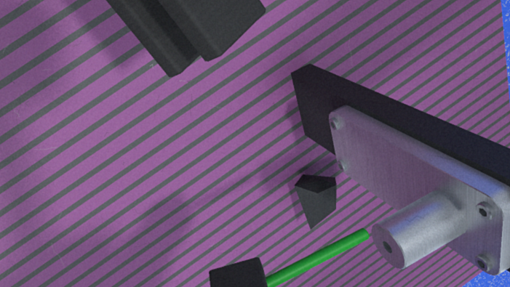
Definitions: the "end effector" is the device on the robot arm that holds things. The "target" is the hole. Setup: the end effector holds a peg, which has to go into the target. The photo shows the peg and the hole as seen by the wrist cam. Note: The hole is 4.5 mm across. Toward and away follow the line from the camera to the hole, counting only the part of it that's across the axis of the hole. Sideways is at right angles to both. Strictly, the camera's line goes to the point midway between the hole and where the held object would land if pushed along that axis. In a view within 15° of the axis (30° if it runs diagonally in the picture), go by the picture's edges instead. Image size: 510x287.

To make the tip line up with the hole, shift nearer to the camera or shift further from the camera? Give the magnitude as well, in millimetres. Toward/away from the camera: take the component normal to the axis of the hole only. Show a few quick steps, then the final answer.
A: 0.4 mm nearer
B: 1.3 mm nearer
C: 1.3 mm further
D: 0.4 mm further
Tip at (366, 232), hole at (387, 247)
Gap along the axis ≈ 2.8 mm
Pushed straight in, it lands at (373, 228)
Its miss has a component of 1.6 px further from the camera
Scale that way ≈ 1.2 px/mm
Offset = 1.6 / 1.2 = 1.3 mm
Answer: B

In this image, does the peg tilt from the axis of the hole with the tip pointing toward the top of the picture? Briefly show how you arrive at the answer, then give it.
Tip at (366, 232)
30 mm back along its center line: (288, 272)
If it were straight, that would be at (290, 275)
The difference has a component of 3.8 px toward the top of the picture
At about 3.15 px/mm, that's 3.8 / 3.15 = 1.2 mm
Its back end leans asin(1.2 / 30) = 2° that way, so its tip points toward the bottom of the picture
Answer: No

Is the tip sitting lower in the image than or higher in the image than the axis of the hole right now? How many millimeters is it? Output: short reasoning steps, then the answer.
Tip at (366, 232), hole at (387, 247)
Gap along the axis ≈ 2.8 mm
Pushed straight in, it lands at (373, 228)
Its miss has a component of 22.9 px toward the top of the picture
Scale that way ≈ 3.12 px/mm
Offset = 22.9 / 3.12 = 7.3 mm
Answer: 7.3 mm higher
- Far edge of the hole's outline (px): (384, 248)
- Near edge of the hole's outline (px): (389, 245)
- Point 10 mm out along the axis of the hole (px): (362, 261)
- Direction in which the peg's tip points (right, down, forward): [0.90, -0.43, 0.11]
